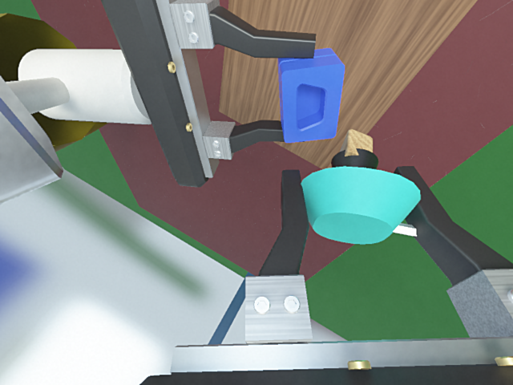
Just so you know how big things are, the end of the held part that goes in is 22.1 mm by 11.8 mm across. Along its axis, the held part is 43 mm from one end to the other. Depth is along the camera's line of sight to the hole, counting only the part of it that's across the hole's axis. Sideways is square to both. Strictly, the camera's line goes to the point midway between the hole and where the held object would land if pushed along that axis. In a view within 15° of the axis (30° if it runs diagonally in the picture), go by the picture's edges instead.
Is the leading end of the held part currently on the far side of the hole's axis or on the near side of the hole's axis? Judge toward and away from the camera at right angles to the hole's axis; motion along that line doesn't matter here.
Far side
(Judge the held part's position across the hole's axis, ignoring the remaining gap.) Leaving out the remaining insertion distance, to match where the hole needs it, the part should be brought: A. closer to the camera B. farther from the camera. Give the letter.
A
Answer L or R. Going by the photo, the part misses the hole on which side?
R
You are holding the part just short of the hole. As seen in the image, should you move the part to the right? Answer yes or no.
No
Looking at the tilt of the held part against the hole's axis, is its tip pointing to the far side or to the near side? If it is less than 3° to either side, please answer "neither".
Near side
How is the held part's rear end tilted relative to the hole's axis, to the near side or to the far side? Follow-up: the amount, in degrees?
Far side, 6°
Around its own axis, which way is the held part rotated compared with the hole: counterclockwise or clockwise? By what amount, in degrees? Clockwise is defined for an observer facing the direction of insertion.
Clockwise, 5°
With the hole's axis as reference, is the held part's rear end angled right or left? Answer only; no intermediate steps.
Left
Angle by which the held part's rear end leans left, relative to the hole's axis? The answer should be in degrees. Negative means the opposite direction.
21
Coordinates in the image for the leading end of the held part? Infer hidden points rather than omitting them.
(355, 145)
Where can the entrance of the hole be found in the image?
(311, 108)
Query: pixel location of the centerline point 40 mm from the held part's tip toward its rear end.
(350, 223)
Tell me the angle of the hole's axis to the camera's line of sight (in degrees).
30°
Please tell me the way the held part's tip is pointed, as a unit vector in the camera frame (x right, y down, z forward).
[0.23, -0.86, 0.46]
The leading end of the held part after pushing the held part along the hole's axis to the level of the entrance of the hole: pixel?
(345, 126)
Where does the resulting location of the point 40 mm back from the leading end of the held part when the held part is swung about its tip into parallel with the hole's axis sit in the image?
(389, 211)
